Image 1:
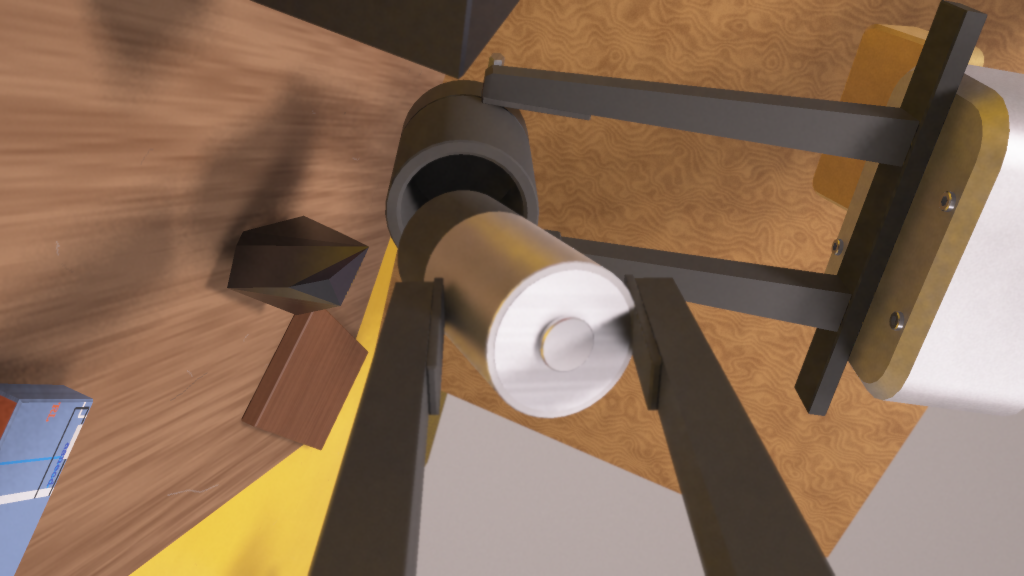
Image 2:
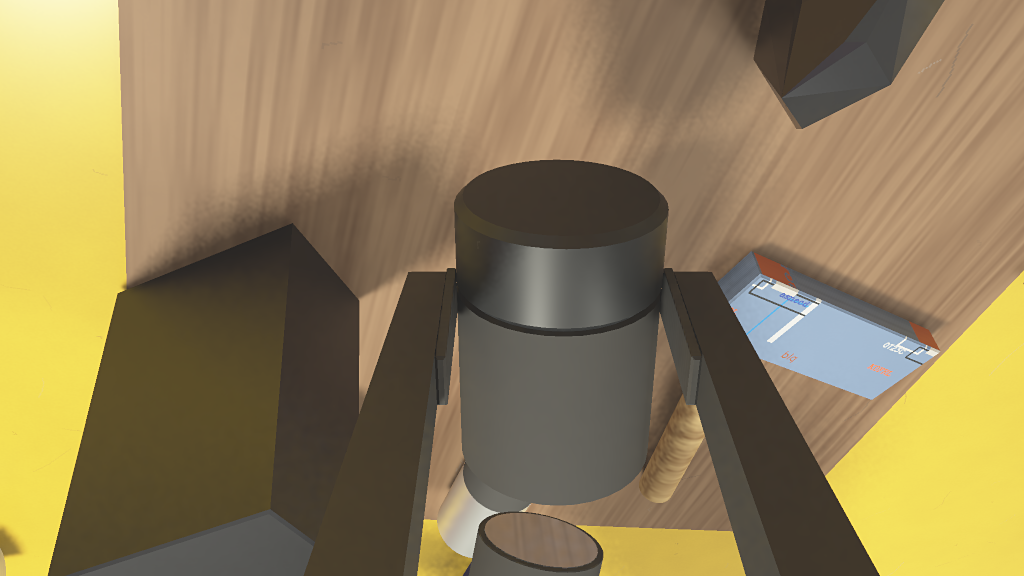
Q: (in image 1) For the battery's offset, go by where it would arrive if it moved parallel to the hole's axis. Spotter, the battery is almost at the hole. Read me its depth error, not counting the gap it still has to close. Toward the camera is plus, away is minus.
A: +2 mm
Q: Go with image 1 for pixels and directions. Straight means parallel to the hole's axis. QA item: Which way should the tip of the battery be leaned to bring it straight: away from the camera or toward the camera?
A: The tip should be leaned 10° toward the camera.
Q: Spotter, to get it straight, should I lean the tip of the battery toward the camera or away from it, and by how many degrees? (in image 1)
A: Toward the camera, 10°
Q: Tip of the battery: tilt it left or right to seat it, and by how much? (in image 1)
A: Right by 20°
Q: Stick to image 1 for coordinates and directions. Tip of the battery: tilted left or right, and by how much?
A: Left by 20°
